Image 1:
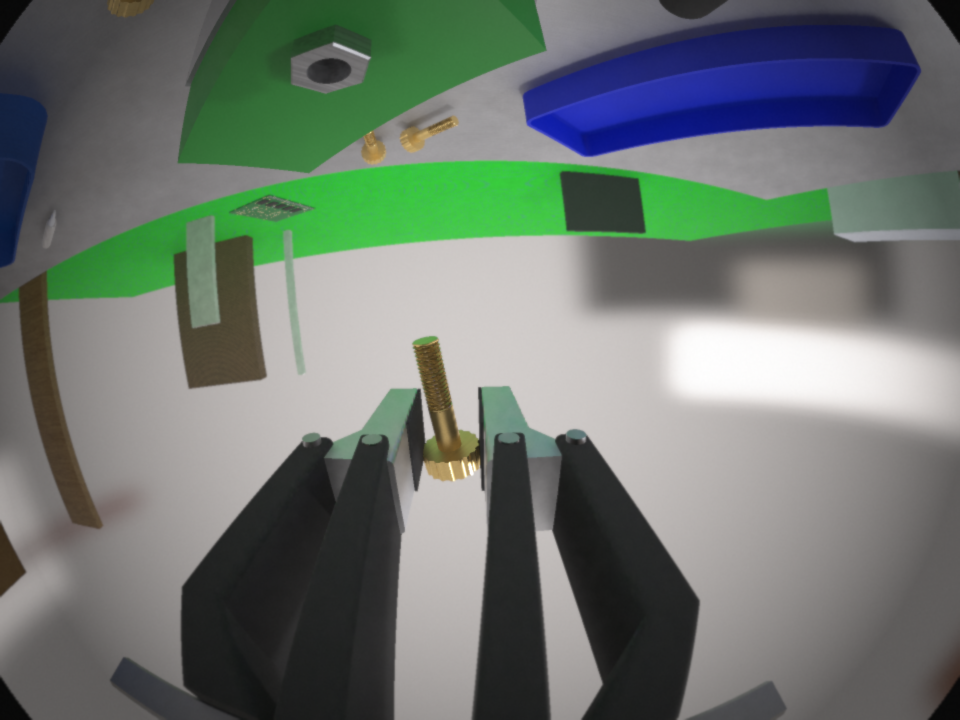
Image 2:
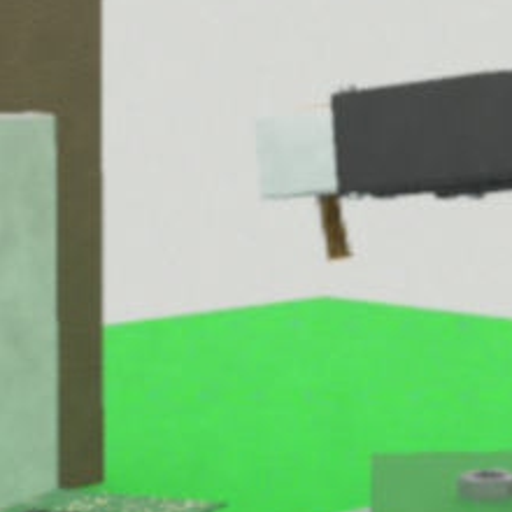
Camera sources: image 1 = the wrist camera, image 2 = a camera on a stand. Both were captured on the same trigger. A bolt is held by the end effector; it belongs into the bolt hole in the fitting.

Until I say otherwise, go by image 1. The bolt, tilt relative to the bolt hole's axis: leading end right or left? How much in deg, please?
7° left
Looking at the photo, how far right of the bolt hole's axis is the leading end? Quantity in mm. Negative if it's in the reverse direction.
19
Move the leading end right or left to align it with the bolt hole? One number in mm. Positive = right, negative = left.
-19
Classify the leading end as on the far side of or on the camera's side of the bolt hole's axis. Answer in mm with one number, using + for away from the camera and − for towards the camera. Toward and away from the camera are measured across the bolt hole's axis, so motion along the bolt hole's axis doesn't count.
41
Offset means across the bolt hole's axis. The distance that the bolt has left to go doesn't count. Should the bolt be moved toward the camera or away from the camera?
toward the camera
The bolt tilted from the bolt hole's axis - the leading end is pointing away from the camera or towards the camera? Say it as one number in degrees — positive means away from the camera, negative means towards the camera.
-9
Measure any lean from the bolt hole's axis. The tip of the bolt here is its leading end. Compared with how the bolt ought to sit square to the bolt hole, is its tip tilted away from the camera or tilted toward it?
Toward it
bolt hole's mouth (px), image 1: (328, 71)
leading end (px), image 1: (425, 340)
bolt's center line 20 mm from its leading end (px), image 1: (439, 402)
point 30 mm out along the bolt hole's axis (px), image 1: (325, 211)
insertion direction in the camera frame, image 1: [-0.09, -0.98, -0.17]
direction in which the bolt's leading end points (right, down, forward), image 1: [-0.16, -0.92, -0.34]
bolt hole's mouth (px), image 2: (488, 474)
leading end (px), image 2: (339, 259)
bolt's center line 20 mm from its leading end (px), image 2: (326, 189)
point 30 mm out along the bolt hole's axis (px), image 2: (489, 367)
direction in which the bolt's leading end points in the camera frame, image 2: [0.19, 0.98, 0.06]
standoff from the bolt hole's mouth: 58 mm
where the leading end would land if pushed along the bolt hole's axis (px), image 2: (339, 463)
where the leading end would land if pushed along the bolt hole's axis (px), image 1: (409, 147)
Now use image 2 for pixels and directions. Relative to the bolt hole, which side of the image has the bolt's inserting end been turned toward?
Right
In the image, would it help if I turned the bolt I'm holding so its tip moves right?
No
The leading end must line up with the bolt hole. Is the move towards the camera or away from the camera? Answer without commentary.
towards
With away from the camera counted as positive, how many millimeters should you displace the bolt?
-17 mm
